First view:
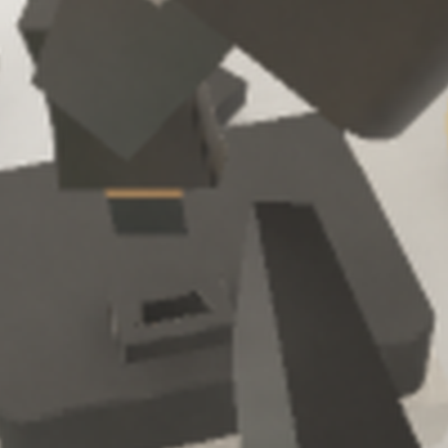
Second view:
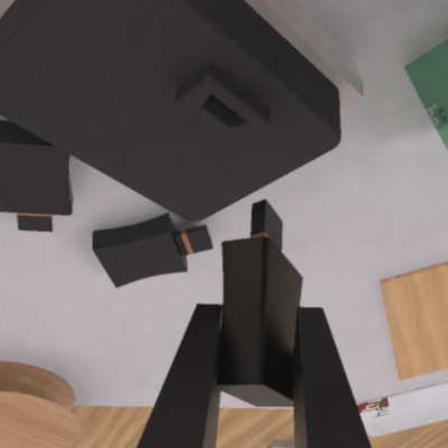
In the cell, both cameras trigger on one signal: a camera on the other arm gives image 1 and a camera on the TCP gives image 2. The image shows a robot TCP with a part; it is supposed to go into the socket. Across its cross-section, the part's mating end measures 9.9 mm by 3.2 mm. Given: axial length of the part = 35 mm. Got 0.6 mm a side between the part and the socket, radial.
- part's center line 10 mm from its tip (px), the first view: (142, 170)
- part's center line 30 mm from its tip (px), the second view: (260, 366)

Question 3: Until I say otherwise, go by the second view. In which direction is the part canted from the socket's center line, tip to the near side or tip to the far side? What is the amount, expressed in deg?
near side, 8.3 deg

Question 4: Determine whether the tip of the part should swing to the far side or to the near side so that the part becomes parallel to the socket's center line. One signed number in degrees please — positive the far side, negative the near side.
8.3
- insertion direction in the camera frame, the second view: [0.04, -0.88, 0.46]
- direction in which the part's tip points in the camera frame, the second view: [0.05, -0.94, 0.33]
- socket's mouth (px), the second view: (223, 113)
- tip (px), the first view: (153, 228)
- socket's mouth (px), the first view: (172, 307)
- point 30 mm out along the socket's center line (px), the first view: (168, 161)
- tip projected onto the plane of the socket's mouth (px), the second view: (270, 103)
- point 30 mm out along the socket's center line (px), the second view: (213, 230)

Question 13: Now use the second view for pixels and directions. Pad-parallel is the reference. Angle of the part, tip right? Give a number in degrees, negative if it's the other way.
0.5
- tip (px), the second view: (266, 210)
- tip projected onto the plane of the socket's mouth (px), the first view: (158, 360)

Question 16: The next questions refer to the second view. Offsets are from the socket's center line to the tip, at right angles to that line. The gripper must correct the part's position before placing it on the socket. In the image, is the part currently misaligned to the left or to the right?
To the right

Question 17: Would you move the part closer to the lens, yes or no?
No

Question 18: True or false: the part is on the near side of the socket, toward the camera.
True

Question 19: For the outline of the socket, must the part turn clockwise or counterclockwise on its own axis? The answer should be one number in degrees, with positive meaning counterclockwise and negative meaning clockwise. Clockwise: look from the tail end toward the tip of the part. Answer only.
23.0

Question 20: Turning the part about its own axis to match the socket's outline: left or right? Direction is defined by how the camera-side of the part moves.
left
